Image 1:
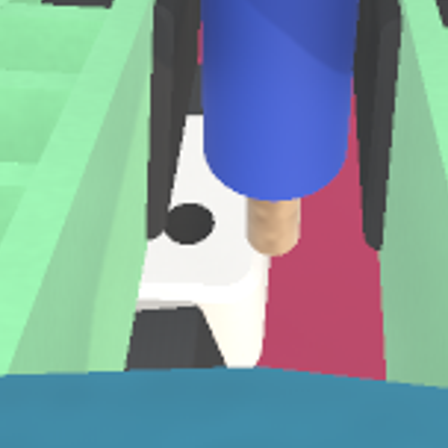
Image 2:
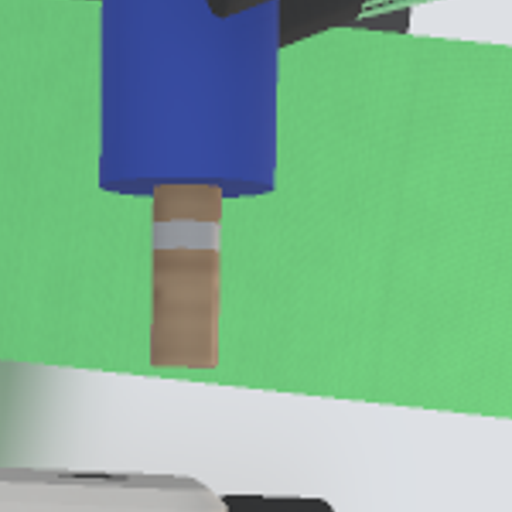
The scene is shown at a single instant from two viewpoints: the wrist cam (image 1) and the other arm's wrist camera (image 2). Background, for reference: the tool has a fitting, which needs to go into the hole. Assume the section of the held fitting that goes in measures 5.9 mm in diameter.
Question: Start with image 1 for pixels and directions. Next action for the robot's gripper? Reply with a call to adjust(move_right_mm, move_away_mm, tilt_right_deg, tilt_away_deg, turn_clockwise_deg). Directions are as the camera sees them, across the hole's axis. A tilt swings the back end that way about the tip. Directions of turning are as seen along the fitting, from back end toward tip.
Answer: adjust(-9.6, 8.7, 0, -2, 0)
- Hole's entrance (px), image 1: (188, 223)
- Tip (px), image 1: (272, 235)
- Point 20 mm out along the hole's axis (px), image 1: (184, 113)
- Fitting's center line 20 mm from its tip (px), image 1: (276, 113)
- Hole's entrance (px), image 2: (94, 476)
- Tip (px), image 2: (184, 367)
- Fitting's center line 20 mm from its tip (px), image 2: (188, 131)
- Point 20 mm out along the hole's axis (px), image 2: (105, 223)
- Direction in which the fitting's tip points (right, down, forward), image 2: [-0.01, 1.00, 0.08]
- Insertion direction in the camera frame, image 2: [-0.05, 1.00, 0.09]
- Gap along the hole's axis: 9.2 mm
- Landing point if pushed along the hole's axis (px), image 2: (179, 473)
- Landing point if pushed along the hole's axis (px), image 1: (271, 282)
